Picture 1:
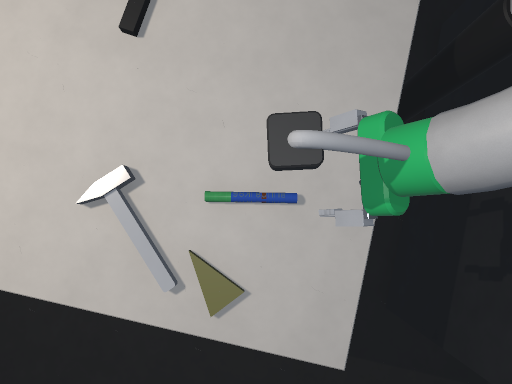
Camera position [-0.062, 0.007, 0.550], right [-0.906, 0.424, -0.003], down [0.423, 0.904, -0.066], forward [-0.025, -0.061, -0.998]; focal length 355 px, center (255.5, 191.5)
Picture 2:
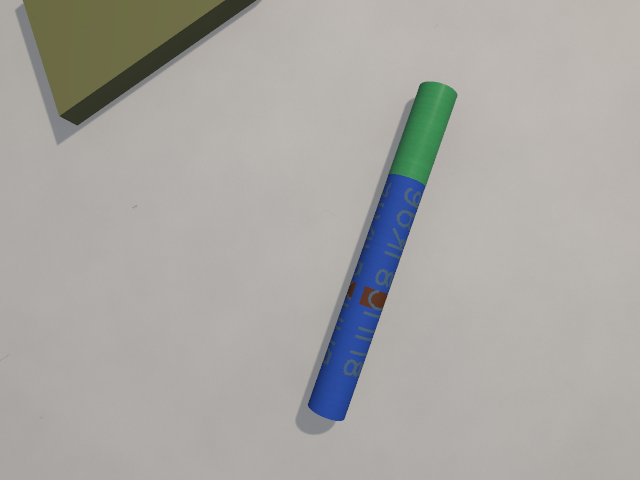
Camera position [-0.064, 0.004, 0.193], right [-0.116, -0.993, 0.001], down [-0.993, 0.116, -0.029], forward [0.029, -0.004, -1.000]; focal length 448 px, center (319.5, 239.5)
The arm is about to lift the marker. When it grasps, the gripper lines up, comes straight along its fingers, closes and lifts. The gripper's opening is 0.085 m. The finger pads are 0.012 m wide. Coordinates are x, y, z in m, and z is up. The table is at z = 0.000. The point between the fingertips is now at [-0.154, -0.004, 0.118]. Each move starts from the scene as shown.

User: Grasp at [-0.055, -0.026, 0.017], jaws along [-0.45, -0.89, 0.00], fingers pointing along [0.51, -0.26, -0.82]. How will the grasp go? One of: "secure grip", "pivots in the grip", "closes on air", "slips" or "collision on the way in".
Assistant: slips

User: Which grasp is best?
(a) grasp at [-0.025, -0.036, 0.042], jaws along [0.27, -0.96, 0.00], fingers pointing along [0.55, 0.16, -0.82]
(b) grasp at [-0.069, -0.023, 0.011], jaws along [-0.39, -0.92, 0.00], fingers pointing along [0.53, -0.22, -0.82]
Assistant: (b)

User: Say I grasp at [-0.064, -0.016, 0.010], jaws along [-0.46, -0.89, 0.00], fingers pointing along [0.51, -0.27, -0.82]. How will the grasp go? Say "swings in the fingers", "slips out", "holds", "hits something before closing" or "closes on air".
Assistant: holds

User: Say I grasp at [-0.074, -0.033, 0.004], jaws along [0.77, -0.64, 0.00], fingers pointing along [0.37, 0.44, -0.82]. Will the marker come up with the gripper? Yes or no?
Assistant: No

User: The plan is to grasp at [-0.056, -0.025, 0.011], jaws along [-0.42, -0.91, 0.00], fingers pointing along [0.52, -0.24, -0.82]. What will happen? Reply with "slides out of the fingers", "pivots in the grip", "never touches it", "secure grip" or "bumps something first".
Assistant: secure grip

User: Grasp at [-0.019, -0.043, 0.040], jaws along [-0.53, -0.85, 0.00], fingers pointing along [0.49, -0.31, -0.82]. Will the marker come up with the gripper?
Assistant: No

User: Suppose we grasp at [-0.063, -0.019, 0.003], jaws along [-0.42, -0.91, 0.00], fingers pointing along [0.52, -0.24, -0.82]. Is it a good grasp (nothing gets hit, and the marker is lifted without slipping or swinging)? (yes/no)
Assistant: no

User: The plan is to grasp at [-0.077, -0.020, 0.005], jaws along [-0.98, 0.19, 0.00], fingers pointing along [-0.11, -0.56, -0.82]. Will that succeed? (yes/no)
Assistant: no
